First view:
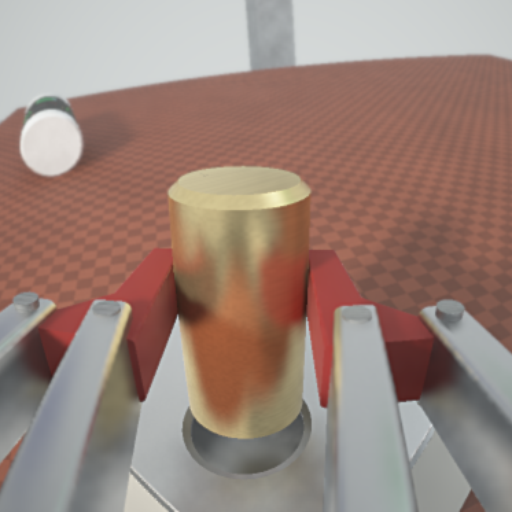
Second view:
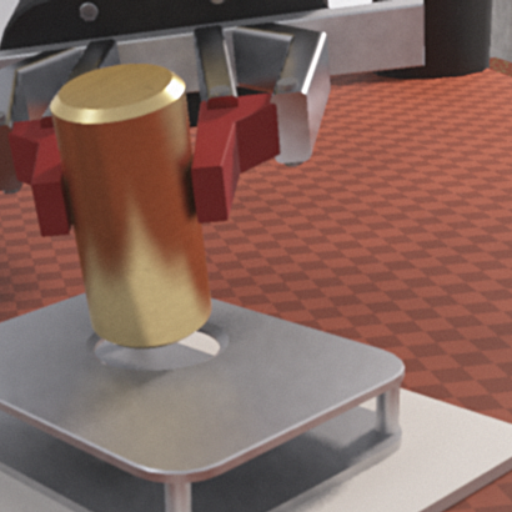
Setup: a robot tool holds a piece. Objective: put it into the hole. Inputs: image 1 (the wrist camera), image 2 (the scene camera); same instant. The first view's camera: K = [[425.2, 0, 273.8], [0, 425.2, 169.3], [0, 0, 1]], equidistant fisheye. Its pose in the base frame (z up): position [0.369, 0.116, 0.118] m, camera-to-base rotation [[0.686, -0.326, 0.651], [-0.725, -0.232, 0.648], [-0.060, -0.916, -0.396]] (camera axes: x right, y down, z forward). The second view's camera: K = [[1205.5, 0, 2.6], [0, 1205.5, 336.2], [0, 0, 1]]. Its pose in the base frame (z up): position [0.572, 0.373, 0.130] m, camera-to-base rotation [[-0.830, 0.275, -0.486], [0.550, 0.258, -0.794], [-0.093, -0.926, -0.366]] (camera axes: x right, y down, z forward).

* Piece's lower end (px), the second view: (151, 320)
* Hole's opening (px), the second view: (156, 341)
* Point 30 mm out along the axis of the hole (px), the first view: (231, 348)
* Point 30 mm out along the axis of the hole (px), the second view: (150, 219)
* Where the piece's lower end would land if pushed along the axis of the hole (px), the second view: (153, 345)
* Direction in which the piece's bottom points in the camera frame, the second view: [0.20, 0.83, 0.52]
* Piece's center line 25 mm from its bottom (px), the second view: (137, 225)
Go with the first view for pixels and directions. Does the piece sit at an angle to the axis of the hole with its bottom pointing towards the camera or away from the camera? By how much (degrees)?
Towards, 10°
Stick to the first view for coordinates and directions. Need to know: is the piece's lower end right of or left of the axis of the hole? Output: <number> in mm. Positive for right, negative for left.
0.9
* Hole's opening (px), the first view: (246, 423)
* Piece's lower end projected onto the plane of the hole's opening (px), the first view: (248, 417)
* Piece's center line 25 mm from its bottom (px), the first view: (242, 322)
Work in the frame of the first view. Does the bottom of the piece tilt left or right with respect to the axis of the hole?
Left
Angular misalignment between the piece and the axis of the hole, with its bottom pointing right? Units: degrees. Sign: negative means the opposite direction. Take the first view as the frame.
-6
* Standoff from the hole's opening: 6.3 mm
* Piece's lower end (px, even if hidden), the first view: (246, 403)
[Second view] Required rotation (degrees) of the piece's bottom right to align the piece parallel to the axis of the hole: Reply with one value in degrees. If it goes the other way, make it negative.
-5
